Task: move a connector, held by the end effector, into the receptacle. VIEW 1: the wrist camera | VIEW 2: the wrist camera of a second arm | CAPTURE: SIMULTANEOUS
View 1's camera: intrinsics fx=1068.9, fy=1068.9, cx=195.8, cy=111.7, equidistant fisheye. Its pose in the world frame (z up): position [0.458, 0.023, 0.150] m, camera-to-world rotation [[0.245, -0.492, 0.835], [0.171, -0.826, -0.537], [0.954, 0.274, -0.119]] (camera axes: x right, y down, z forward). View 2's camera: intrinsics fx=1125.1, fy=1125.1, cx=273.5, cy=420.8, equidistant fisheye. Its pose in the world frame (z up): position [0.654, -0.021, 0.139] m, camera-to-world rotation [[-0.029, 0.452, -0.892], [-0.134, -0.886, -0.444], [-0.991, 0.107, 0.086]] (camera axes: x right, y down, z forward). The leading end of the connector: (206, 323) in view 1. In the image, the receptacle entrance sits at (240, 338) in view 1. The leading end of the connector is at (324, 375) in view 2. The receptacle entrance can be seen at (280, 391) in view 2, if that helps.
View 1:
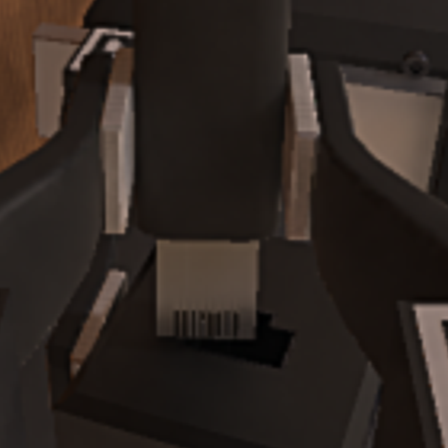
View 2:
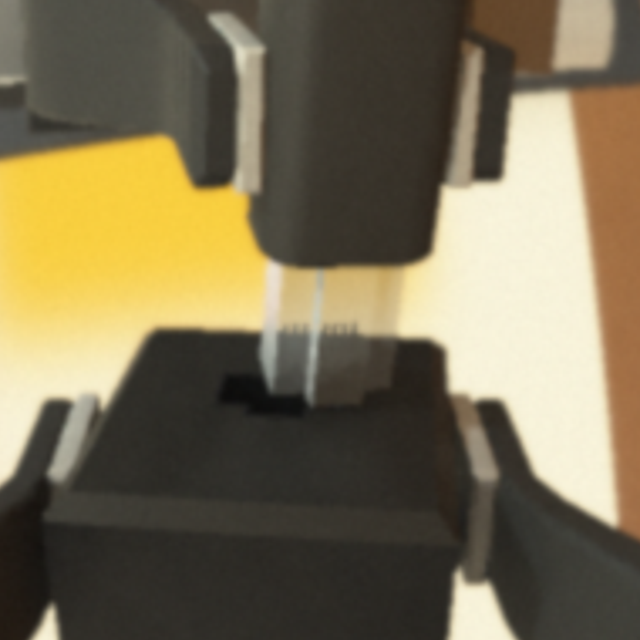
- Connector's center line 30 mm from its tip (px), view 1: (210, 94)
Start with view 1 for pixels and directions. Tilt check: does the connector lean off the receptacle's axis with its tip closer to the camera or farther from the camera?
Closer
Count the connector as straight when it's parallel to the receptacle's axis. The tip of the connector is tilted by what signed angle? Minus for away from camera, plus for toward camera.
+8°
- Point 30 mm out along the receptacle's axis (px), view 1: (259, 131)
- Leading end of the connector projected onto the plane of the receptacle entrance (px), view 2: (324, 390)
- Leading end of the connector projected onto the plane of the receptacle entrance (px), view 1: (205, 333)
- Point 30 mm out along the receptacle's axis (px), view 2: (280, 88)
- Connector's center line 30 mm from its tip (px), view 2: (353, 82)
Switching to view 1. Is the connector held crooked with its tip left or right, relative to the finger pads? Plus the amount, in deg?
Right, 1°
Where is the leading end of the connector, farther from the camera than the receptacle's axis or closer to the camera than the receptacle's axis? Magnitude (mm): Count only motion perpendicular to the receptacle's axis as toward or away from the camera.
0 mm
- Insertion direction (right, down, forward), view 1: [-0.04, 0.86, 0.52]
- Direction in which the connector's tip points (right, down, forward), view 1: [-0.01, 0.92, 0.38]
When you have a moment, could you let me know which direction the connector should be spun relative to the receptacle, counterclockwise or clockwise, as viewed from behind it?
Clockwise
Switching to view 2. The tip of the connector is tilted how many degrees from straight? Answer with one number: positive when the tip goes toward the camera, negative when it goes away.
-8°
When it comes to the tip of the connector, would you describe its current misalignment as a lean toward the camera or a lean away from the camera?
Away
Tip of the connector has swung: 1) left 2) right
1
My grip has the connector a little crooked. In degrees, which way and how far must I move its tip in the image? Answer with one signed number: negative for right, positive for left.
-4°
